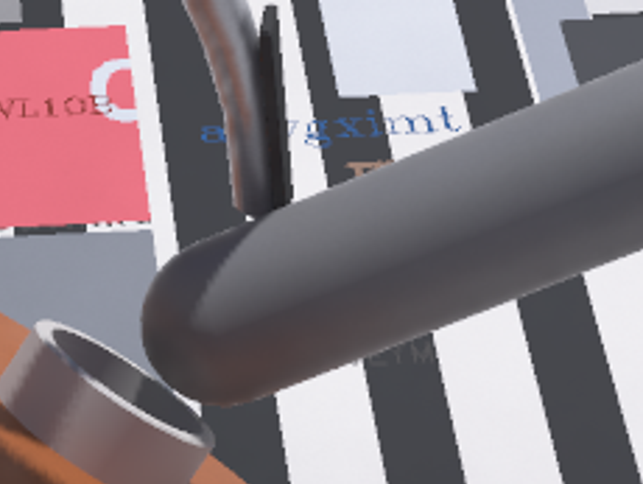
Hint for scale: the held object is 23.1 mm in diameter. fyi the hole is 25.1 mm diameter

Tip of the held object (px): [148, 353]
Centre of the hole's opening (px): [127, 381]
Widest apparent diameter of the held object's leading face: 33 px
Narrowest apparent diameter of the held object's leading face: 5 px
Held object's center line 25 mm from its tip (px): [317, 285]
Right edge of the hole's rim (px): [202, 432]
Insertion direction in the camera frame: [-0.54, 0.78, 0.30]
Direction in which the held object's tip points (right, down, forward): [-0.91, 0.33, 0.24]
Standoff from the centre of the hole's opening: 4.2 mm
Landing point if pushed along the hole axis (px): [131, 377]
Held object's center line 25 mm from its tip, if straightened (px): [250, 200]
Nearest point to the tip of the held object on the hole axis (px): [144, 356]
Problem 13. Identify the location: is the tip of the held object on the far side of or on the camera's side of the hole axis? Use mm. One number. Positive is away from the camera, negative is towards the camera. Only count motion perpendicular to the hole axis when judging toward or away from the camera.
4.0
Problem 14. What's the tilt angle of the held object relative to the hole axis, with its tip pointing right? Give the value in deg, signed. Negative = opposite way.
-34
